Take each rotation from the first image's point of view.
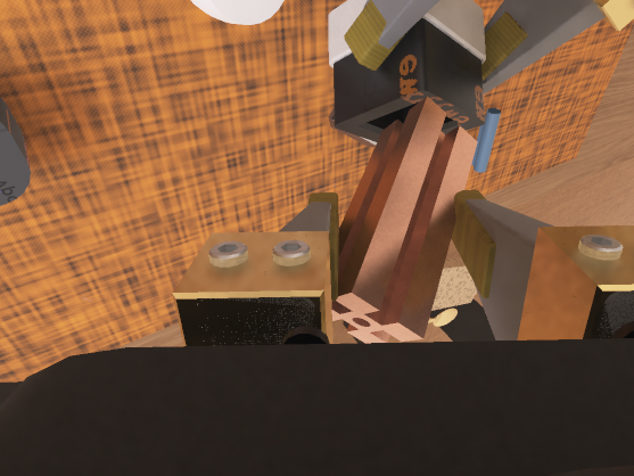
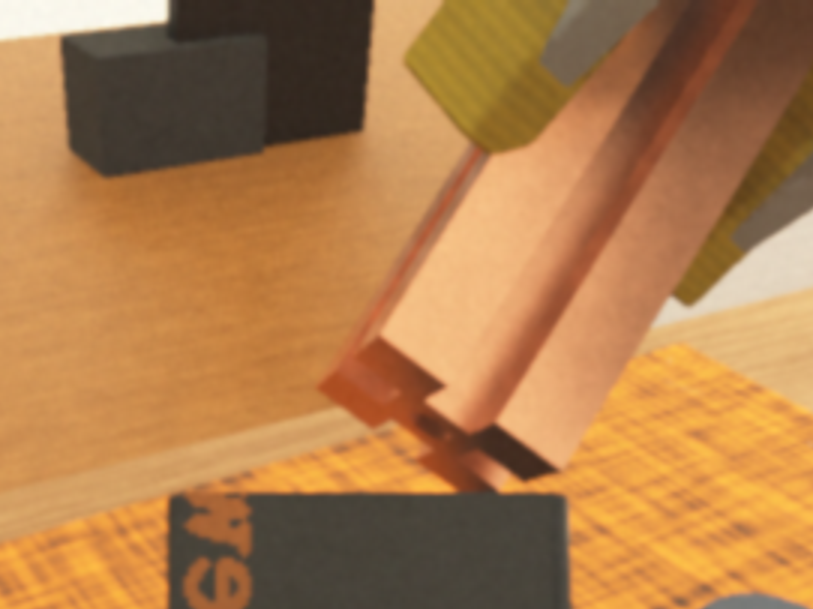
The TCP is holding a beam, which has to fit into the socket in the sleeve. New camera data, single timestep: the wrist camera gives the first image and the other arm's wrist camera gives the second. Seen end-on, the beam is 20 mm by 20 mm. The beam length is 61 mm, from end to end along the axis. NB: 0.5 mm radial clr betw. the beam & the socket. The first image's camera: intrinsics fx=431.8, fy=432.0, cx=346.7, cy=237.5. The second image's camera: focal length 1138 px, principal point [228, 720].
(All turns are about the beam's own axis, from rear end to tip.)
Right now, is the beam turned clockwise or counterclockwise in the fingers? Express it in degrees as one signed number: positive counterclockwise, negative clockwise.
-35.5
